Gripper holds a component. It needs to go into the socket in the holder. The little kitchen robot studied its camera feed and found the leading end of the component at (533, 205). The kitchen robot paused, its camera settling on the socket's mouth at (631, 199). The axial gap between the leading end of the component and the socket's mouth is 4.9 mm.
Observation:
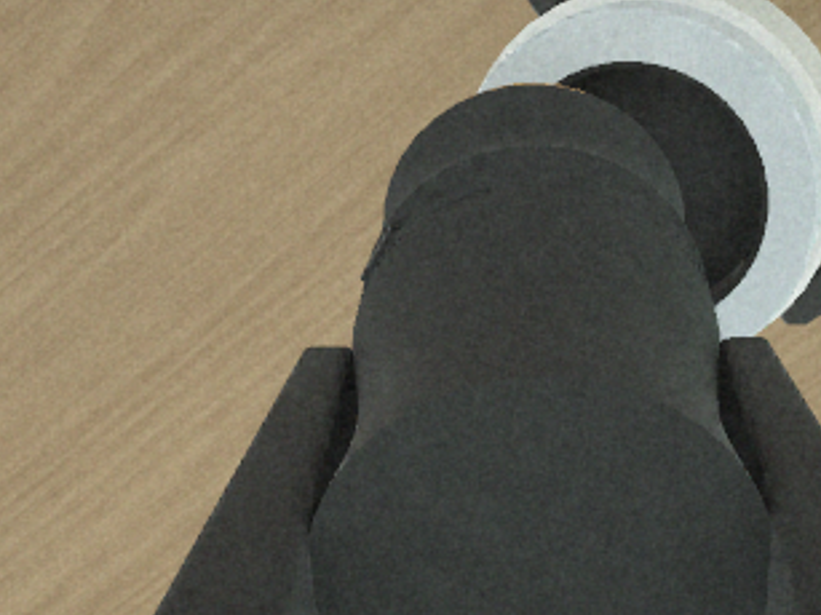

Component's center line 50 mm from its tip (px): (539, 452)
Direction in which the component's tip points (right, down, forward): [-0.05, -0.48, 0.88]
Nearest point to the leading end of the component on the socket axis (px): (622, 211)
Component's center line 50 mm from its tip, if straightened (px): (363, 369)
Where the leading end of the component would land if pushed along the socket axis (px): (545, 194)
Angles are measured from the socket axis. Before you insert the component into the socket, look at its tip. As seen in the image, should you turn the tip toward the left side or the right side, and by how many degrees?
The right side, 15 degrees
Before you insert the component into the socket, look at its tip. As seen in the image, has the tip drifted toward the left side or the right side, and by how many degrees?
The left side, 15 degrees
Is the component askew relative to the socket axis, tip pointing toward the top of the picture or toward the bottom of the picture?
Up
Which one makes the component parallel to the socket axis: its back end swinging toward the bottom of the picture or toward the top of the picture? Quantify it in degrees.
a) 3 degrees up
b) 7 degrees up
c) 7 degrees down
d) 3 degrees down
b
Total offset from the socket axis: 9.5 mm
